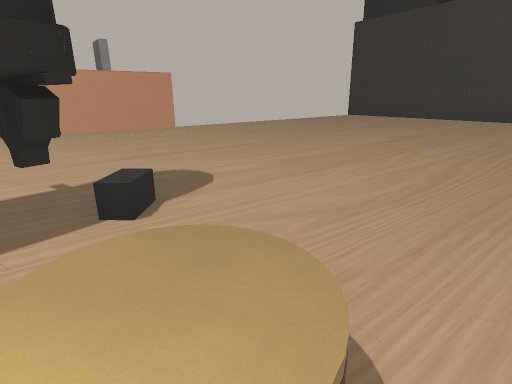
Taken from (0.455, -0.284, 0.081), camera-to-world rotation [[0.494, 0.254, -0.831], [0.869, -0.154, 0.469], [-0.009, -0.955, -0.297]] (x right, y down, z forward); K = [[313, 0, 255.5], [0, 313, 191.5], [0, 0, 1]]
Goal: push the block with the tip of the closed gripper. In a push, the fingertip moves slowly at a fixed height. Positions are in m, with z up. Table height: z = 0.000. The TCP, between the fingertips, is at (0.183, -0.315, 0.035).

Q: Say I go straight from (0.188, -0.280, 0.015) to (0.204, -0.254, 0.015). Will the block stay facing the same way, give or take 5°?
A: No.
